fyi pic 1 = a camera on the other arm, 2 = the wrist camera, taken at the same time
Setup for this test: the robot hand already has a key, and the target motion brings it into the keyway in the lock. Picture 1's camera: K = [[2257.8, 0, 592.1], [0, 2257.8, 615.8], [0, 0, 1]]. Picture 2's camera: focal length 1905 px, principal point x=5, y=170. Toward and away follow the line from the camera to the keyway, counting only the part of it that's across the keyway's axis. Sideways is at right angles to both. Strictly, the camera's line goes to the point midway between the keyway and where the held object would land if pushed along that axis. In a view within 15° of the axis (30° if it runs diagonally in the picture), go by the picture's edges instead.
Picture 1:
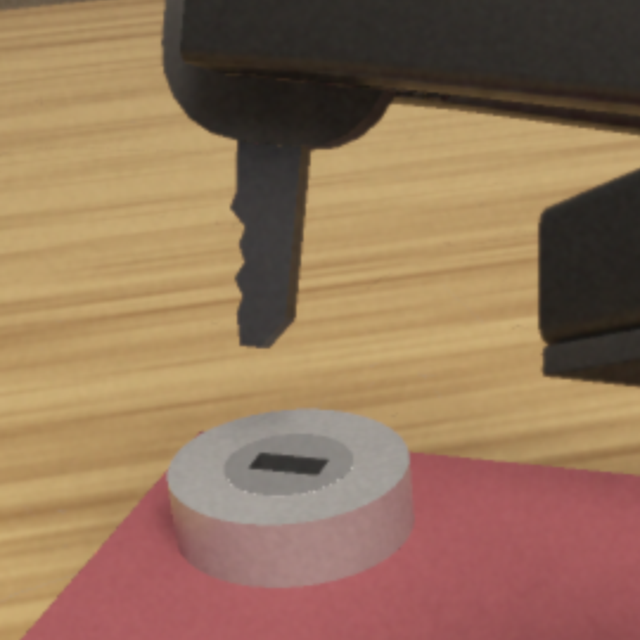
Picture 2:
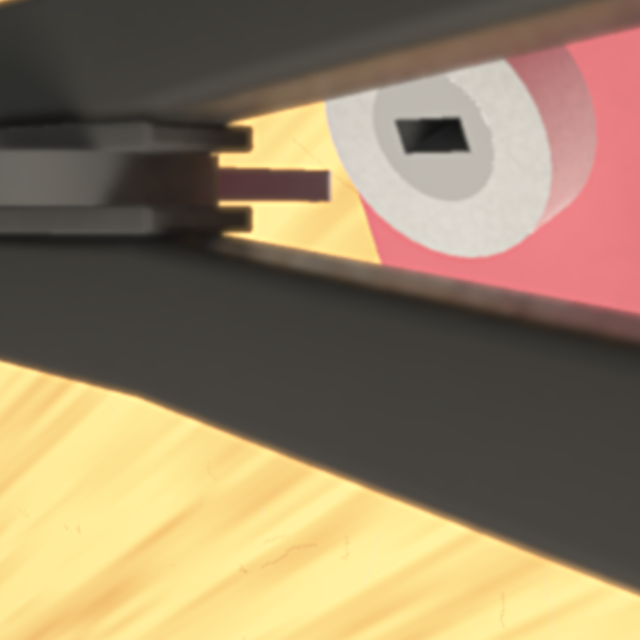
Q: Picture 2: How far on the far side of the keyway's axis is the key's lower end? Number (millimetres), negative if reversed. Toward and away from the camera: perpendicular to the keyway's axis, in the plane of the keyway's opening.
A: 1.9
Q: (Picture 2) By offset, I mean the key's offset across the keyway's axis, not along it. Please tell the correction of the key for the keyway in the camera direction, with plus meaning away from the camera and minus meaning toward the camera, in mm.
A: -1.9 mm
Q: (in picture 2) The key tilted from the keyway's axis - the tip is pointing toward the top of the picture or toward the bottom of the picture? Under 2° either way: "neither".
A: Down
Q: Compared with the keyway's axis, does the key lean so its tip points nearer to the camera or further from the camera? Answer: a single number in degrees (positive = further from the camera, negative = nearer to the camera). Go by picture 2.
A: 13
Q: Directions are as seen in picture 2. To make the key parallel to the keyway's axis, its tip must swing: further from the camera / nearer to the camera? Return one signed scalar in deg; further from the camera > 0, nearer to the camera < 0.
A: -13
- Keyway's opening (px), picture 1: x=288, y=464
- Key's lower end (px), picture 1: x=254, y=347
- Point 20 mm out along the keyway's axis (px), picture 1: x=267, y=273
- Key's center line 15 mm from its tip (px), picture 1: x=269, y=187
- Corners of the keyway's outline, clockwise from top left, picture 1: x=260, y=452, x=330, y=459, x=317, y=476, x=247, y=468
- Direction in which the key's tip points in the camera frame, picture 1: [-0.11, 0.98, 0.14]
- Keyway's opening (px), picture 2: x=432, y=135
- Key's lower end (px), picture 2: x=322, y=186
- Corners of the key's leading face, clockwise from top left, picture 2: x=313, y=171, x=331, y=170, x=331, y=202, x=313, y=202
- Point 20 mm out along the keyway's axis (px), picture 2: x=285, y=235
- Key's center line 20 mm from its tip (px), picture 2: x=149, y=183
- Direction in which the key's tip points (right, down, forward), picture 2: [0.77, 0.02, 0.63]
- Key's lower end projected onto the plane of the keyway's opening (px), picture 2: x=408, y=129
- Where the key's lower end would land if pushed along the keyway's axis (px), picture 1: x=268, y=458
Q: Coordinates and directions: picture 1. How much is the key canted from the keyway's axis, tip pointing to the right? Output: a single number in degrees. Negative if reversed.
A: -12
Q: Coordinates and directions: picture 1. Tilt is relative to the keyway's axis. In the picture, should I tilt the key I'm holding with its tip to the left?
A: No
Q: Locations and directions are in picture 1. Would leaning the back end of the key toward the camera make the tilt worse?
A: No
